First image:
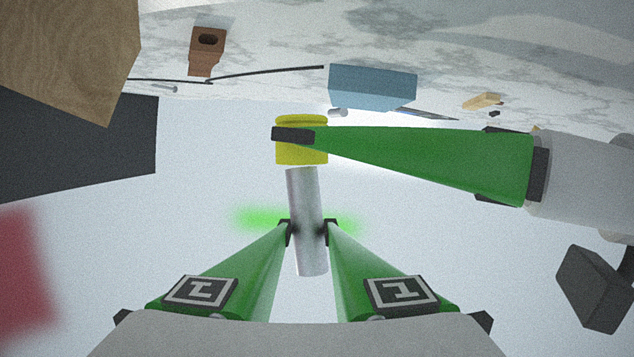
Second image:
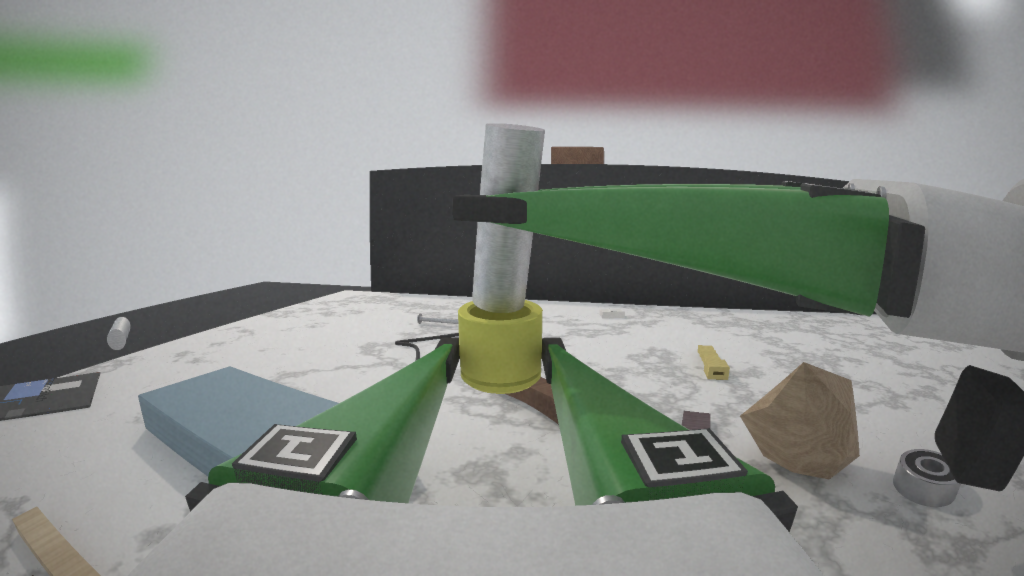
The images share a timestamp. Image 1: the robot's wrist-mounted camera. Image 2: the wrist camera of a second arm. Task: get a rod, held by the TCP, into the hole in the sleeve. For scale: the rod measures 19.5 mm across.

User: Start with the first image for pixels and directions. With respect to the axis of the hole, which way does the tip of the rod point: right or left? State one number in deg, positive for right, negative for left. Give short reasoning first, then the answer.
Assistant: Tip at [300, 168]
50 mm back along its center line: [310, 250]
If it were straight, that would be at [302, 247]
The difference has a component of 7.6 px right
At about 1.62 px/mm, that's 7.6 / 1.62 = 4.7 mm
Its back end leans asin(4.7 / 50) = 5° that way, so its tip points left
Final answer: -5
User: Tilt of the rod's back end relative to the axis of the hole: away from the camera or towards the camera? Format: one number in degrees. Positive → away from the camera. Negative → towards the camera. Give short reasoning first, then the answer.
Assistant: Tip at [300, 168]
50 mm back along its center line: [310, 250]
If it were straight, that would be at [302, 247]
The difference has a component of 4.9 px towards the camera
At about 0.58 px/mm, that's 4.9 / 0.58 = 8.4 mm
Its back end leans asin(8.4 / 50) = 10° that way, so its tip points away from the camera
Final answer: -10
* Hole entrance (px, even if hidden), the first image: [302, 163]
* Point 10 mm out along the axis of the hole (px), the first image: [302, 180]
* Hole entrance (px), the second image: [500, 309]
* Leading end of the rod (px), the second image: [498, 300]
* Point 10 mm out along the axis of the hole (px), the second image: [500, 283]
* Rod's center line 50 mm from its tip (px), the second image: [511, 166]
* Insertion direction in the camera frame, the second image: [0.00, 0.96, 0.27]
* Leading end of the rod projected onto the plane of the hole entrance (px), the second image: [498, 308]
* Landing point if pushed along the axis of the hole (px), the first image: [300, 163]
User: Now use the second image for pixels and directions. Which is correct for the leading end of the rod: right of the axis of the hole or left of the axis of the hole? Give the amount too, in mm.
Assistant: Left, 0.7 mm
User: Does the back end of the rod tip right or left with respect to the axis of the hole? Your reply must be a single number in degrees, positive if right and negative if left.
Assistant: +5
